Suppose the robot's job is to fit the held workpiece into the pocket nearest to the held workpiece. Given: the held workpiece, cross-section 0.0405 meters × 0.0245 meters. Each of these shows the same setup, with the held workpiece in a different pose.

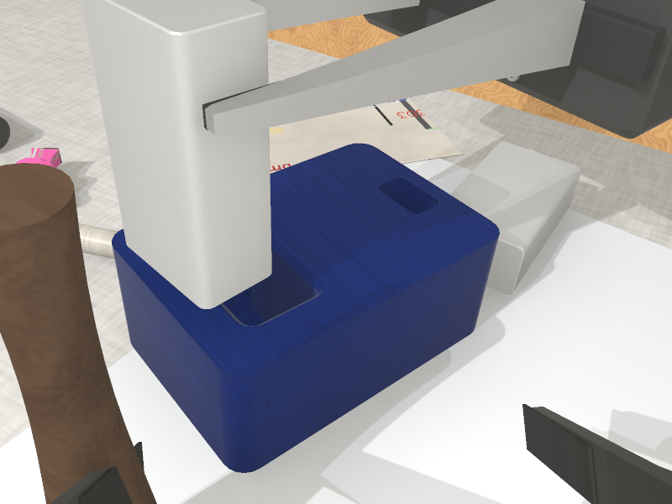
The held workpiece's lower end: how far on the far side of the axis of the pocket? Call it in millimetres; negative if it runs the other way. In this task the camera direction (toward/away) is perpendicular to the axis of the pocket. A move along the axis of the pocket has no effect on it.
-6.9

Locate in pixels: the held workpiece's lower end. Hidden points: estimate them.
(197, 257)

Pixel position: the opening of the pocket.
(246, 267)

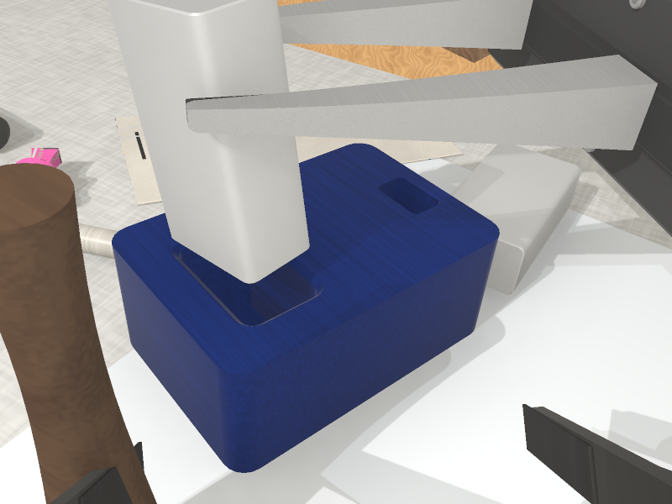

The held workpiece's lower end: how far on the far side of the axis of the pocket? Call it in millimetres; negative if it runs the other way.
2.8

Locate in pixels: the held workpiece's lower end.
(239, 241)

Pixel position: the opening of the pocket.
(246, 267)
